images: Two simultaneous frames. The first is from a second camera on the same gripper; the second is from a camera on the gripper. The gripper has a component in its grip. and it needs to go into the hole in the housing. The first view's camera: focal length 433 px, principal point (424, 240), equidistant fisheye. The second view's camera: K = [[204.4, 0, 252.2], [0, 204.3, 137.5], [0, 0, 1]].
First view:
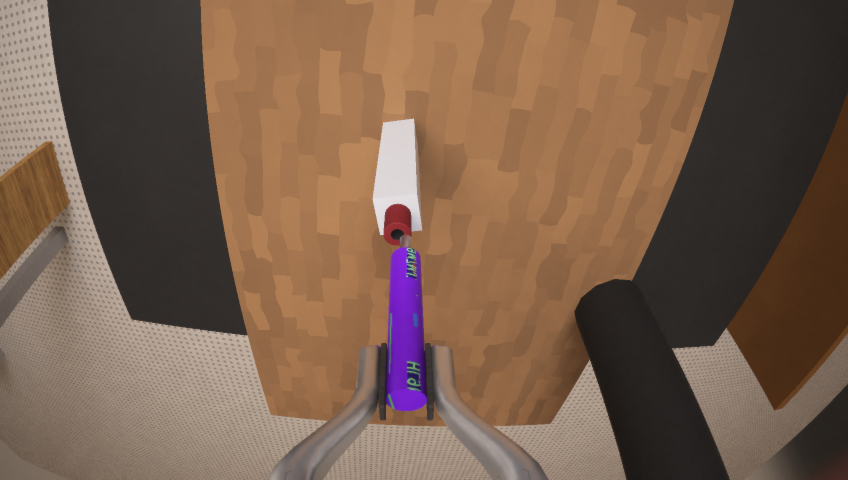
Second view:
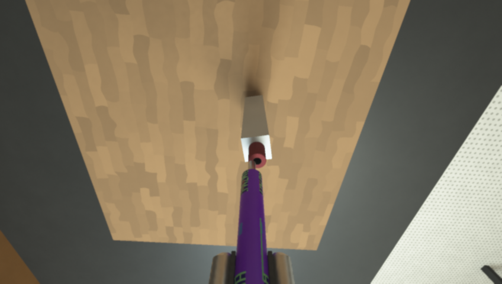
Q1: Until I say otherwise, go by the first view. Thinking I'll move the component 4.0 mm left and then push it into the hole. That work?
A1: Yes. It's already straight, so go ahead.

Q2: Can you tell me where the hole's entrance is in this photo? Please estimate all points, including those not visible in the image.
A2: (397, 234)

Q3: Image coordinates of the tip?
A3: (405, 238)

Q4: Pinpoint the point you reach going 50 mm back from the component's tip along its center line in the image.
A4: (405, 314)

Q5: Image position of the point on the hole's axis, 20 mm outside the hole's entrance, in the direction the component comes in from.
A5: (396, 260)

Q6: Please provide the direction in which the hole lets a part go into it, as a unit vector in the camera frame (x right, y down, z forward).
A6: [-0.03, -0.59, 0.81]

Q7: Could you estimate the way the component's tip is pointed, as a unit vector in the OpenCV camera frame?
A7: [-0.03, -0.59, 0.81]

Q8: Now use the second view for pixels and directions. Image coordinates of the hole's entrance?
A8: (257, 161)

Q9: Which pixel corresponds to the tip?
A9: (251, 163)

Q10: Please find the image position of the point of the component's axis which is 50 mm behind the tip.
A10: (251, 220)

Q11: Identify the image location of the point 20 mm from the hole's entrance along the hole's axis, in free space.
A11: (257, 178)

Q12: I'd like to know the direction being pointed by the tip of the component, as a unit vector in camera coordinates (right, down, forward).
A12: [0.00, -0.47, 0.88]

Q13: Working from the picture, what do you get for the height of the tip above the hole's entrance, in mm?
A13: 3.1 mm

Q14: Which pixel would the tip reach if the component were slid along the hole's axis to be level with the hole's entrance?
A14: (251, 160)

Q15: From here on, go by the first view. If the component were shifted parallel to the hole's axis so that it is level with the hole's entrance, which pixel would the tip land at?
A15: (405, 235)
